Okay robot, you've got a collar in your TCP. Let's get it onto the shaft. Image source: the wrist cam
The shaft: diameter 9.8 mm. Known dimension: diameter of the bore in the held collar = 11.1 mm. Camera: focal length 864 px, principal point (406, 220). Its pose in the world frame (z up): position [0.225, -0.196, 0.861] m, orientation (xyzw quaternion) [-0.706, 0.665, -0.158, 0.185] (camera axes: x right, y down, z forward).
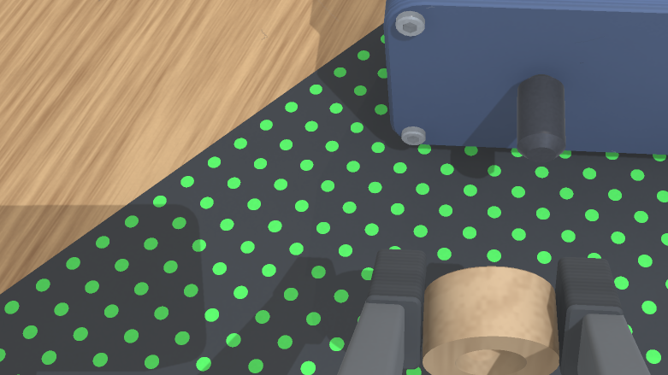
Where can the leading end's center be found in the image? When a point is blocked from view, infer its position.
(488, 295)
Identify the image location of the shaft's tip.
(541, 155)
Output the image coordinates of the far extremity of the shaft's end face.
(540, 162)
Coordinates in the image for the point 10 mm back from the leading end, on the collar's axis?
(490, 353)
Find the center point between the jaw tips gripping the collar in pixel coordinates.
(490, 286)
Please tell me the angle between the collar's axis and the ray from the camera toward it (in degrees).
64
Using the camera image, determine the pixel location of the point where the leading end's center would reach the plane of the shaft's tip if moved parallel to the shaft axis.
(493, 97)
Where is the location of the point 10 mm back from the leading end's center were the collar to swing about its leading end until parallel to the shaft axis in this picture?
(487, 354)
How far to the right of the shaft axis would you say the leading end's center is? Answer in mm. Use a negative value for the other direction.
-9
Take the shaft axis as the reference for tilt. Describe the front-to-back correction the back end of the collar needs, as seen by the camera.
Leaning away from the camera
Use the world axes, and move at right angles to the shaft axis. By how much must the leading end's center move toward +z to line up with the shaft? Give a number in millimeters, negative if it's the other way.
-19
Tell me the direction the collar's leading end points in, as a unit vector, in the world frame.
[1.00, 0.04, -0.05]
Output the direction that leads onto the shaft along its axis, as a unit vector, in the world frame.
[1.00, 0.00, 0.00]
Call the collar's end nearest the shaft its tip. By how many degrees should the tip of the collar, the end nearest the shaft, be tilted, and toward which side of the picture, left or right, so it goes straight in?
3° to the right
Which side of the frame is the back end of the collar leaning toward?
Right
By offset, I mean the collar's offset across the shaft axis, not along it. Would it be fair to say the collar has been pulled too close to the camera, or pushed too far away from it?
pulled
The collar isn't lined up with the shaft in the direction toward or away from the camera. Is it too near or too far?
Too near
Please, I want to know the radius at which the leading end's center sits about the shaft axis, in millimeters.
22
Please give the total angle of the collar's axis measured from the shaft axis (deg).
4
